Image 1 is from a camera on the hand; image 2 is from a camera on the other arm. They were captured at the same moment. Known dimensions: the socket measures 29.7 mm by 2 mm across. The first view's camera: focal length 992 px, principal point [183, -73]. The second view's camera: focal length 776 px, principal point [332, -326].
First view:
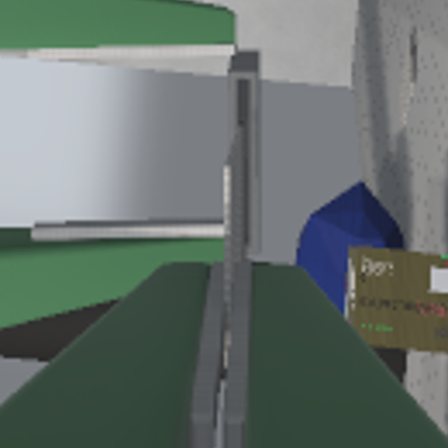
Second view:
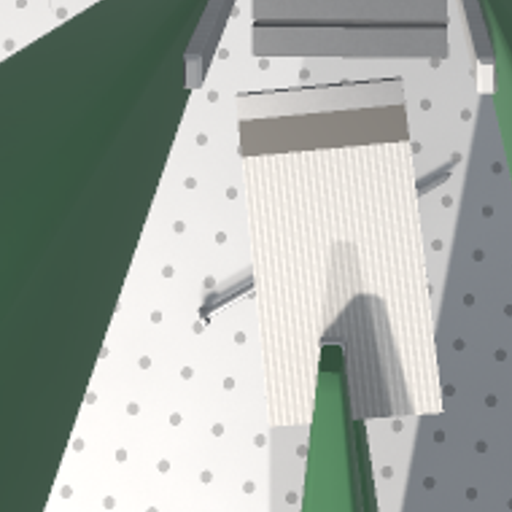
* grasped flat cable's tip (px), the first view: [243, 202]
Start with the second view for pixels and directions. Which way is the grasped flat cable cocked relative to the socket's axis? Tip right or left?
left
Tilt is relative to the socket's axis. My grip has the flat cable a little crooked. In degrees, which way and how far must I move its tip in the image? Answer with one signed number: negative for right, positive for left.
-6.3°
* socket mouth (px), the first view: [244, 162]
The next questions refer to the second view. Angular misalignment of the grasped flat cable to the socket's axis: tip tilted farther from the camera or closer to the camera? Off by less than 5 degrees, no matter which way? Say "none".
none
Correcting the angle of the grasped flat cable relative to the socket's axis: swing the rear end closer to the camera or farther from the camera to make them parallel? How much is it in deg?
1.1 degrees farther
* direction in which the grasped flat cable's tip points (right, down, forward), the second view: [-0.12, -0.99, 0.10]
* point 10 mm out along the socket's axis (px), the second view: [350, 112]
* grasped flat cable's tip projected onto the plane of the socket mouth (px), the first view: [244, 192]
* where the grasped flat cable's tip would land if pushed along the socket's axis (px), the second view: [318, 51]
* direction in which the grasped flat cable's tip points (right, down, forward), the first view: [0.10, 0.08, 0.99]
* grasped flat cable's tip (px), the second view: [318, 86]
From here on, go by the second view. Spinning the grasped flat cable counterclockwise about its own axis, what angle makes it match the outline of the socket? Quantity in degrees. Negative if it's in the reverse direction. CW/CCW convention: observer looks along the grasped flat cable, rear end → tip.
0.0
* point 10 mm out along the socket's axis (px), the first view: [243, 178]
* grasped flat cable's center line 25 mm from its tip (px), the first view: [237, 235]
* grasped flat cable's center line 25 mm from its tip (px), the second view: [335, 241]
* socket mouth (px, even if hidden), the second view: [349, 51]
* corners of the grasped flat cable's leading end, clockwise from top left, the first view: [239, 118], [246, 118], [247, 286], [240, 286]
